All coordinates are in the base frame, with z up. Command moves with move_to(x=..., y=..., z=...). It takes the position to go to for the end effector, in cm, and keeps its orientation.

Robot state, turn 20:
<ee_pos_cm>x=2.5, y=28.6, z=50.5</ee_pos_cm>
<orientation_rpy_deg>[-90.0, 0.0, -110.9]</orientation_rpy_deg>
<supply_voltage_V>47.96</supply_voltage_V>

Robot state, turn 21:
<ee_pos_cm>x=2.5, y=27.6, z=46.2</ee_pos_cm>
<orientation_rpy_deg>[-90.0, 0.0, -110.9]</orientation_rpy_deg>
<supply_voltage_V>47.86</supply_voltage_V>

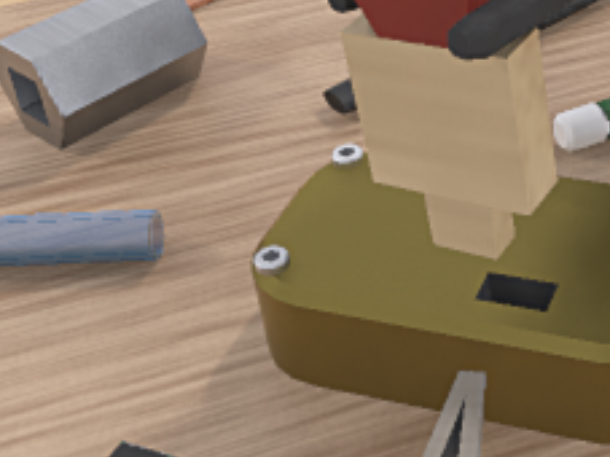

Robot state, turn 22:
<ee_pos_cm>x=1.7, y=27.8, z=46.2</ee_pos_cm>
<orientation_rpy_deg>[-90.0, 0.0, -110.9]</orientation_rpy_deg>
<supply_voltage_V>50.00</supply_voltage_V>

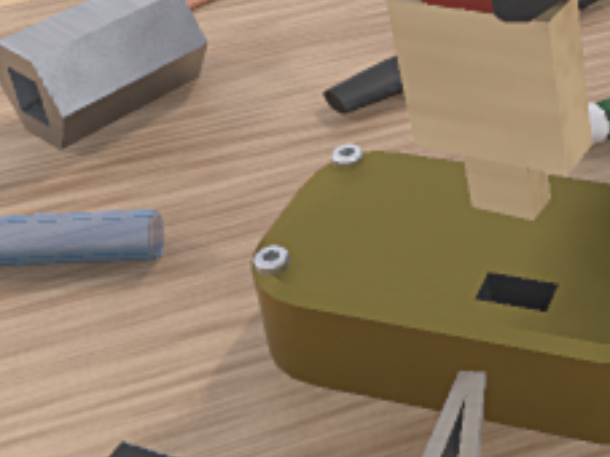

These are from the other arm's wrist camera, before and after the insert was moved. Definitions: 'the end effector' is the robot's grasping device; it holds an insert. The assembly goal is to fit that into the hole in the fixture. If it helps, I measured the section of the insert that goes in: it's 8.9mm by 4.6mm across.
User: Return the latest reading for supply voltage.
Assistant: 50.00 V

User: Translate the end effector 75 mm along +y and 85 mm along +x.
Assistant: move_to(x=10.2, y=35.3, z=46.2)

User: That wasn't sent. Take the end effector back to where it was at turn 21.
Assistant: move_to(x=2.5, y=27.6, z=46.2)

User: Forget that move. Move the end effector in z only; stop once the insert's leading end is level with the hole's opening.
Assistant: move_to(x=1.7, y=27.8, z=44.6)
